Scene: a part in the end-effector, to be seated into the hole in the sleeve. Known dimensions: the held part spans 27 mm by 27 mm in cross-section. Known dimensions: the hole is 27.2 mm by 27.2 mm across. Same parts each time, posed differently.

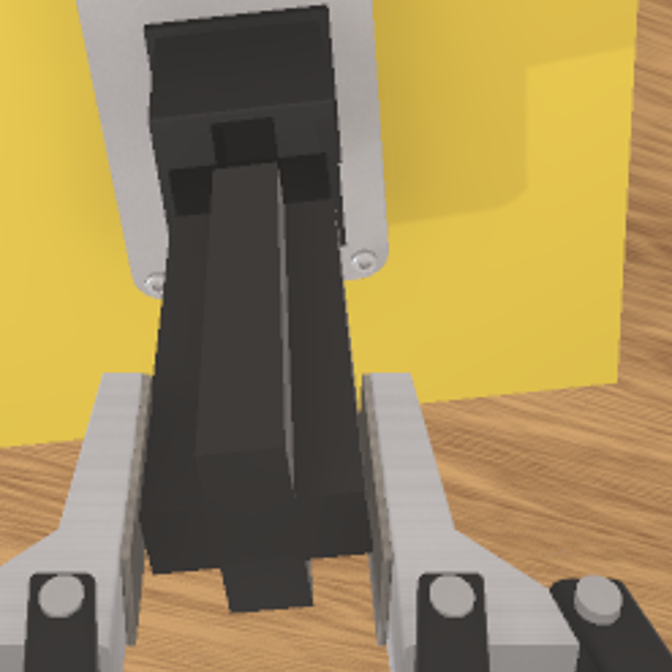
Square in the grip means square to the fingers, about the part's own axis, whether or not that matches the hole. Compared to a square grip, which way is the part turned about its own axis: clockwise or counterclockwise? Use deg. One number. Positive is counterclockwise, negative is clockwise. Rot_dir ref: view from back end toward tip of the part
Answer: 8.0
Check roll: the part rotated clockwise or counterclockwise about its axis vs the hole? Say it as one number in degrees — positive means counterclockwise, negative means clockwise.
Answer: 1.9
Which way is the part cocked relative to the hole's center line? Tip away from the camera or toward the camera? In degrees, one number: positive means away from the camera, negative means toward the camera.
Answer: 2.0
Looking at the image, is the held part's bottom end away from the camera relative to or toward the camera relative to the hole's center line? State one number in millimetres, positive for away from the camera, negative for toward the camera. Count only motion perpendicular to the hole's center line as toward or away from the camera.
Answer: 3.3
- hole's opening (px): (250, 186)

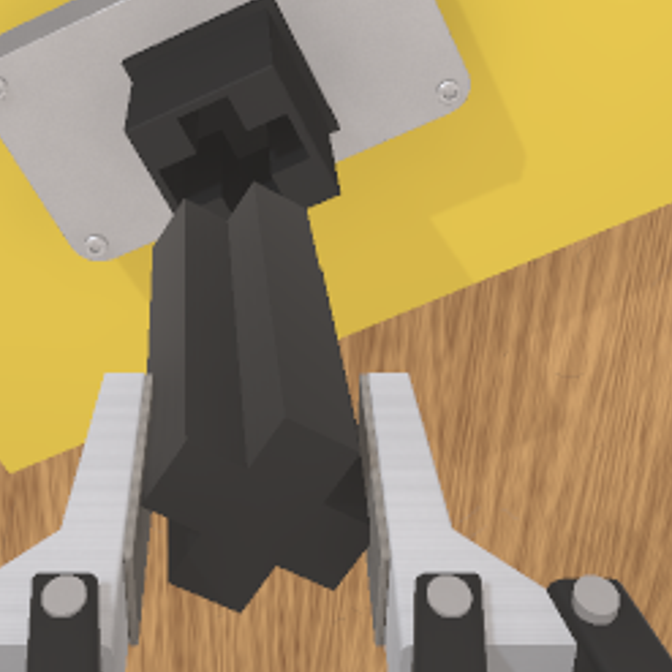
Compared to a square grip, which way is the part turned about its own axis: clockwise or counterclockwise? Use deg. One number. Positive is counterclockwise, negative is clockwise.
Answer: -31.4
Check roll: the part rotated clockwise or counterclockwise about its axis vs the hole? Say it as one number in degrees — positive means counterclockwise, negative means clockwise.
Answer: 32.7
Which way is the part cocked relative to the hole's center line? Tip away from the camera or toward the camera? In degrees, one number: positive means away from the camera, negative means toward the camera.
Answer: 3.5
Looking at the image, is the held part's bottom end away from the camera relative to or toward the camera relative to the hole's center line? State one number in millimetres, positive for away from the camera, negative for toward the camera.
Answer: 1.9
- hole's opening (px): (234, 164)

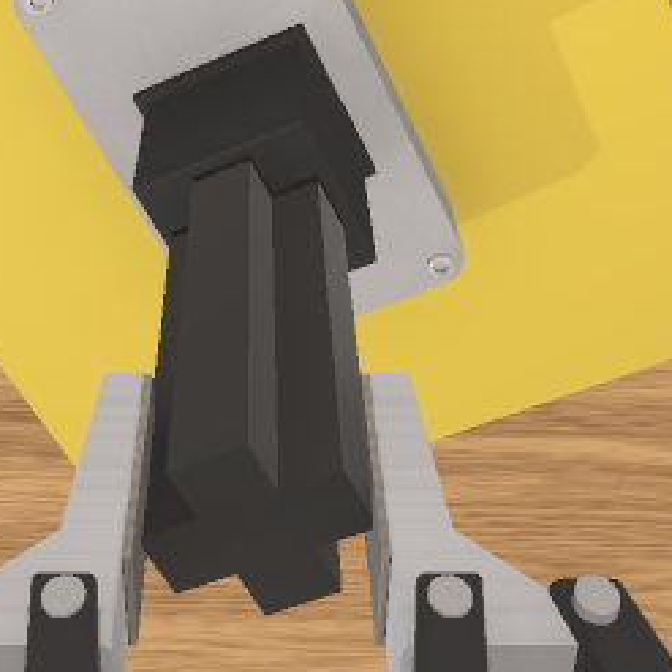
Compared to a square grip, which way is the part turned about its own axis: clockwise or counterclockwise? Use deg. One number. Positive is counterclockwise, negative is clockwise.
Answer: 25.3
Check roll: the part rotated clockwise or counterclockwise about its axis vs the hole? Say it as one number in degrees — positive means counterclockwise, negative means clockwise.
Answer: 0.0
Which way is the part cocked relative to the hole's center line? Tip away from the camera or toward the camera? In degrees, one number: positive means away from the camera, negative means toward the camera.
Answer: 0.0
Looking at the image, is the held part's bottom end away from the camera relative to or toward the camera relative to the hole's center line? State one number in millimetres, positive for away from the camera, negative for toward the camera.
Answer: -0.1
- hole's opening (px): (256, 227)

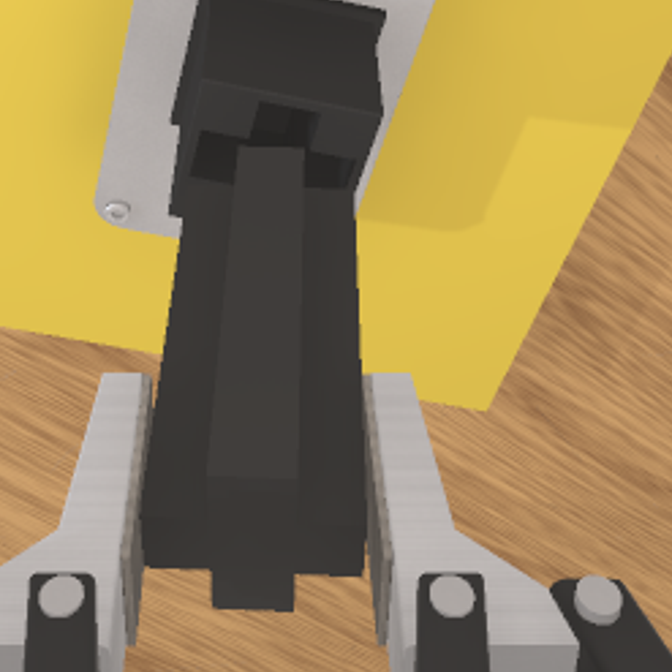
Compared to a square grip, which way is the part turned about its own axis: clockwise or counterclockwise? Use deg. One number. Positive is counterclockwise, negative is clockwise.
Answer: 0.1
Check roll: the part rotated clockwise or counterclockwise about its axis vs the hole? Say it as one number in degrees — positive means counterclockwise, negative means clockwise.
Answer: 12.9
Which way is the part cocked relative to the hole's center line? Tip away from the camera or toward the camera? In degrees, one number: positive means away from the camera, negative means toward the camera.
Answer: -0.2
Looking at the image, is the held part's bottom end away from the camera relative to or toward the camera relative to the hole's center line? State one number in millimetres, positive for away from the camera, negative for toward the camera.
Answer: 0.0
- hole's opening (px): (272, 168)

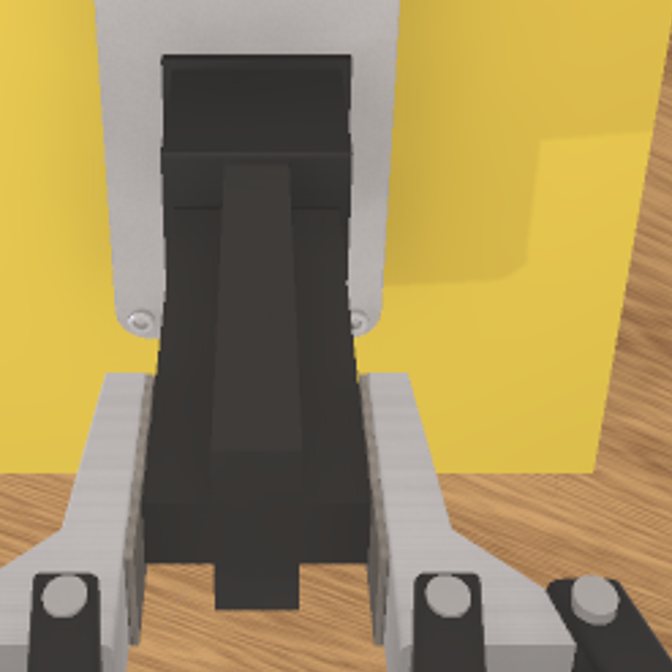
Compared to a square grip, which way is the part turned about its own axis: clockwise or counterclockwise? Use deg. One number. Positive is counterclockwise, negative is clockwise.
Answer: 0.0
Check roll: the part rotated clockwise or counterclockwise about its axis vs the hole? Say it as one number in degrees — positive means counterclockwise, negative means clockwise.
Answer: 0.0
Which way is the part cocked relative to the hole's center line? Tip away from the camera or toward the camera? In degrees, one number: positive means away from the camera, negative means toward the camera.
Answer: 0.0
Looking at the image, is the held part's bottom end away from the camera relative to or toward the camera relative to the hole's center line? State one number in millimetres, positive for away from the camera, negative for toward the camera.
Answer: 0.0
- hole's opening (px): (256, 233)

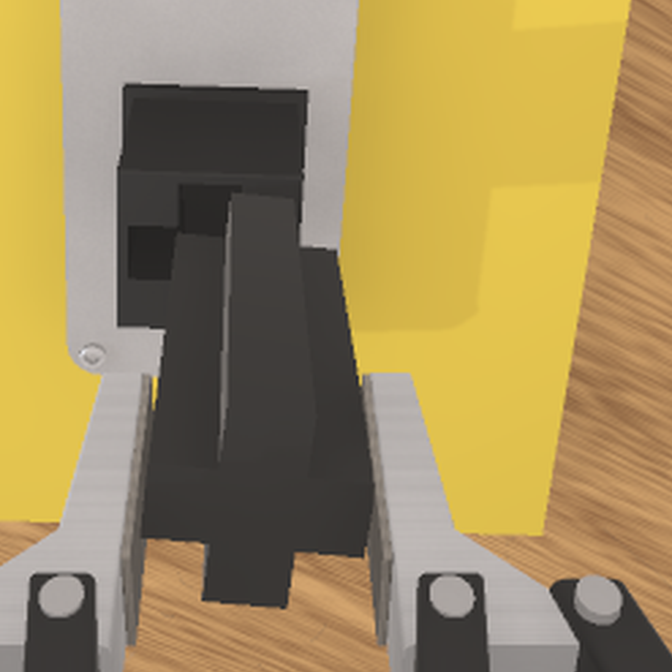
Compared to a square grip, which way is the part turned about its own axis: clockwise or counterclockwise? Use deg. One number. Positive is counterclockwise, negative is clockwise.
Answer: -6.8
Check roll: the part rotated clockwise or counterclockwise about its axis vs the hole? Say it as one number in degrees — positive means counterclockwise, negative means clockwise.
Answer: -4.5
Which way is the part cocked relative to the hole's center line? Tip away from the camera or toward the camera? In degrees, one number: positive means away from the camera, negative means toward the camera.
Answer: 5.1
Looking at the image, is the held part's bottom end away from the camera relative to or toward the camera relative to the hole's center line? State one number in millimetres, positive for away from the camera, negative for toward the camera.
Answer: 1.1
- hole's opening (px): (208, 255)

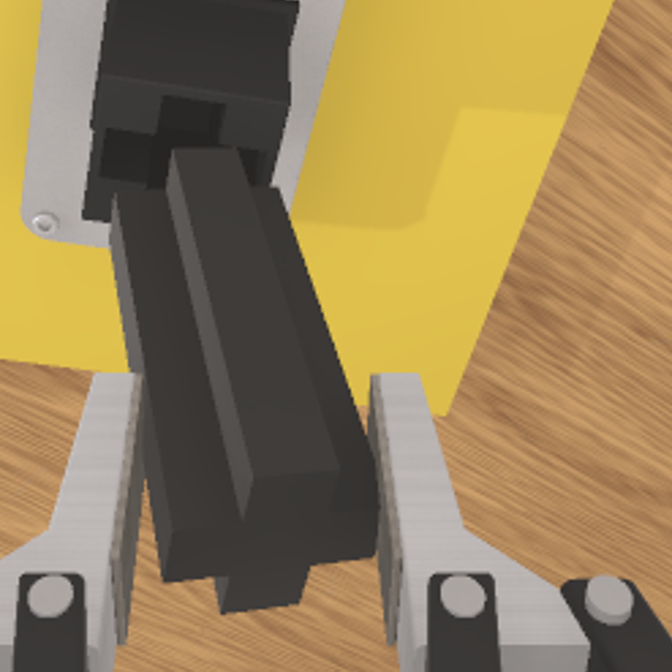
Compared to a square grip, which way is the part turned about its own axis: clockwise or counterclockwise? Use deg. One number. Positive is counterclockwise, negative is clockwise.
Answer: -9.1
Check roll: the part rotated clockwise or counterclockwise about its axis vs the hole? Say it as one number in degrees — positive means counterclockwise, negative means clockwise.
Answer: 1.7
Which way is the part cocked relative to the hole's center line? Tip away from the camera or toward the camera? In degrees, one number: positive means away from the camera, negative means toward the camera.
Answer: -1.2
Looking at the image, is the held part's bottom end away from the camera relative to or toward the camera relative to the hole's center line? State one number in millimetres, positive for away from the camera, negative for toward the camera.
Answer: 3.3
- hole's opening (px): (182, 164)
